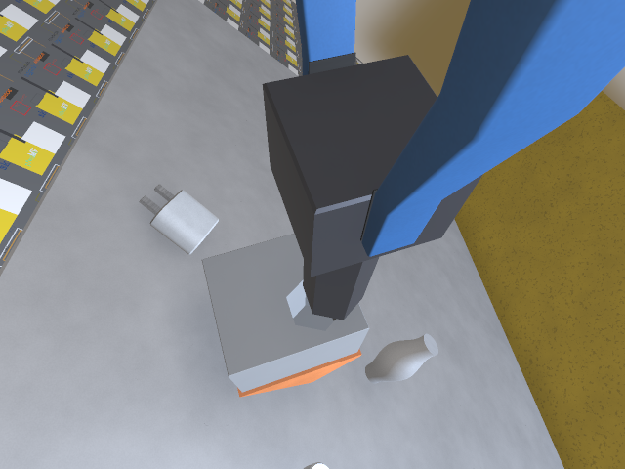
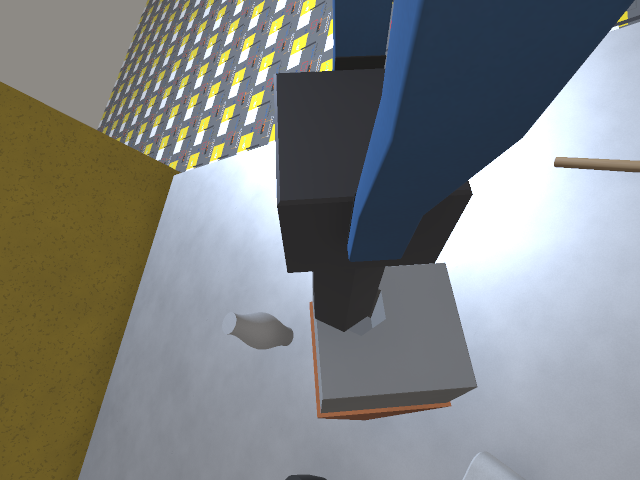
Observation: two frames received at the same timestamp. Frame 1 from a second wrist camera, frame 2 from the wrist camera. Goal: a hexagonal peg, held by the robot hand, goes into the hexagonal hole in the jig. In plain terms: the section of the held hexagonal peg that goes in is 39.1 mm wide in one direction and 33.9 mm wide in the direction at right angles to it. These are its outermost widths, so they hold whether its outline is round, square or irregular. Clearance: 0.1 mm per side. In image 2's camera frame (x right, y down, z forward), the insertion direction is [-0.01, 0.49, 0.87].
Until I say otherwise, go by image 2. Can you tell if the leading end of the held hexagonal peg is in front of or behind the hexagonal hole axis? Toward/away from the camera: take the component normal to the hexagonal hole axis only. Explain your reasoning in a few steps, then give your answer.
Image 2: tip at (340,301), hexagonal hole at (357,306)
Image 1: tip at (332,291), hexagonal hole at (315,303)
Let g be the gap along the axis, d the offset away from image 2's camera, and s the offset to the right in image 2
s ≈ -10.9 mm
In image 2 it looks 0.0 mm out along the axis: 0.36 g + 0.93 d + 0.05 s = 0.0
In image 1 it looks 8.0 mm out along the axis: 0.34 g - 0.93 d - 0.1 s = 8.0
Solving: g = 10.6 mm, d = -3.5 mm
Answer: in front

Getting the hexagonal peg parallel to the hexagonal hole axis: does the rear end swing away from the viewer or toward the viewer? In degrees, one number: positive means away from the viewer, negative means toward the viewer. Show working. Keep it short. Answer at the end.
If it were straight, the hexagonal peg would be seen about 21° from end-on
It's seen about 21° from end-on
Its rear end leans 21 - 21 = 0°
Answer: 0

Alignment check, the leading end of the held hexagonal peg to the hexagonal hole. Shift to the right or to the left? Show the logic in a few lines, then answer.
Tip at (340,301), hexagonal hole at (357,306)
Gap along the axis ≈ 10.6 mm
Pushed straight in, it lands at (339,307)
Its miss has a component of 16.9 px to the left
Scale that way ≈ 1.55 px/mm
Offset = 16.9 / 1.55 = 10.9 mm
Answer: right
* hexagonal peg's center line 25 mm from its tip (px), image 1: (335,276)
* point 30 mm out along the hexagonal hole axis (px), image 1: (316,285)
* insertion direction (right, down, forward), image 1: [-0.02, 0.50, 0.87]
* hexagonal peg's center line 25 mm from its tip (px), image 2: (342,285)
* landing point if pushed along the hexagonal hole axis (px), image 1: (331,297)
